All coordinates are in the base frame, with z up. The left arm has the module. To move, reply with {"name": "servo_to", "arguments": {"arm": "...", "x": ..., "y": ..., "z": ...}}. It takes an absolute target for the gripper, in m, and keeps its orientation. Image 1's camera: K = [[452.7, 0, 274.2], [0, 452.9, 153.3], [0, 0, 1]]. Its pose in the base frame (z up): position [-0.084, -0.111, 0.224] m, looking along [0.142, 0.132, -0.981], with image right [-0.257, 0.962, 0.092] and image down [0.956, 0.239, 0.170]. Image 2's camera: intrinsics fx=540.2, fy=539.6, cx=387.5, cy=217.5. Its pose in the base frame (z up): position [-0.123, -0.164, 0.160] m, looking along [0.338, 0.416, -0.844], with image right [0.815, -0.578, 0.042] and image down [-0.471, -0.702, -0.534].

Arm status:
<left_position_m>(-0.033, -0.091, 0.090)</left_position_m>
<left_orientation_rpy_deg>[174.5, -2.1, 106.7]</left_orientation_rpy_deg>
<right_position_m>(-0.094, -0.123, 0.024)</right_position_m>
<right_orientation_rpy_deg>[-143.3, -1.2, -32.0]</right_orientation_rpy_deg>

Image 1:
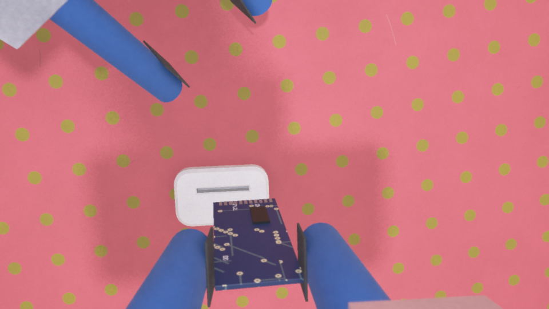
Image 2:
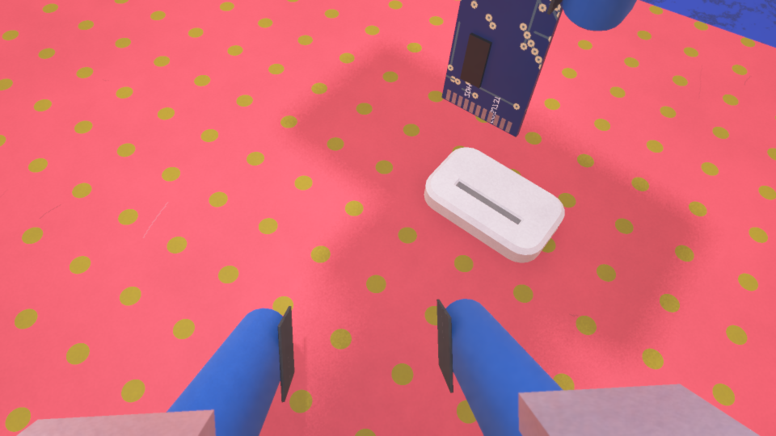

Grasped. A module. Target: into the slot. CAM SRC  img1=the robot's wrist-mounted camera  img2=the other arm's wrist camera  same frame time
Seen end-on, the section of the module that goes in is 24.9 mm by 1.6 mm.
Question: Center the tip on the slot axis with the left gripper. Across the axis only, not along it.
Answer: {"name": "servo_to", "arguments": {"arm": "left", "x": -0.026, "y": -0.099, "z": 0.090}}
